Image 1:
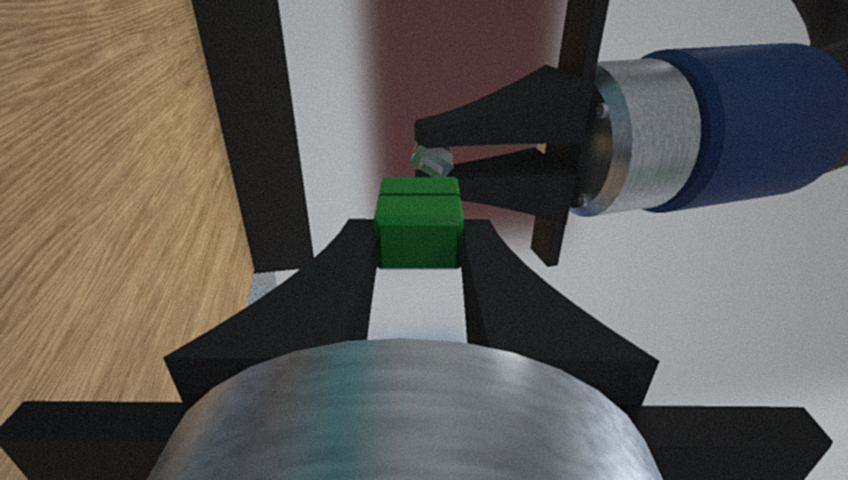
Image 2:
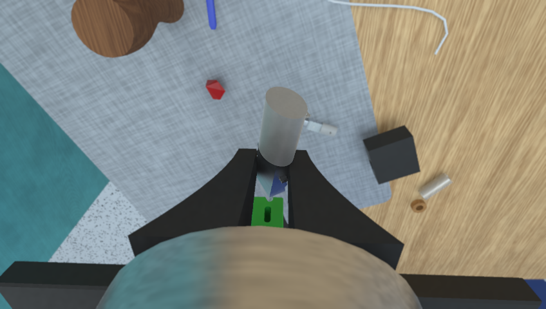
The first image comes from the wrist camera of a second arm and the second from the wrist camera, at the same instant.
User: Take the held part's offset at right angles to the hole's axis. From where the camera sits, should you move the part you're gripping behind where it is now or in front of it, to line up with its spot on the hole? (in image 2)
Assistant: Behind
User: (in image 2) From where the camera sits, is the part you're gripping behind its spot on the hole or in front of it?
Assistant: In front
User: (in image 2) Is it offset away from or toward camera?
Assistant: Toward
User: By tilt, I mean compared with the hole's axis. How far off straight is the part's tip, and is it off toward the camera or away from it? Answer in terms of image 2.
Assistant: 3°, away from the camera
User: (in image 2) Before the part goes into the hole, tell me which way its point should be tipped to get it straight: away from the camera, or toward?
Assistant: Toward
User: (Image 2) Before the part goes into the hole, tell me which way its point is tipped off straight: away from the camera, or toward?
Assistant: Away
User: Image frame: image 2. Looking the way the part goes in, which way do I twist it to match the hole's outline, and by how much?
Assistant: Clockwise, 32°
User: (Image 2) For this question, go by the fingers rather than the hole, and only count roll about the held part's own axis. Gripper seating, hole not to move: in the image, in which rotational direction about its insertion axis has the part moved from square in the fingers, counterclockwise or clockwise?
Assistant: Counterclockwise
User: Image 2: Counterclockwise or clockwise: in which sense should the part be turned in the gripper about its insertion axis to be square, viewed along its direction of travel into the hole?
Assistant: Clockwise
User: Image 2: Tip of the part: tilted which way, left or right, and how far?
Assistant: 7° to the left
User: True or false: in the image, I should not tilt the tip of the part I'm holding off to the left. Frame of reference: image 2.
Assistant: True
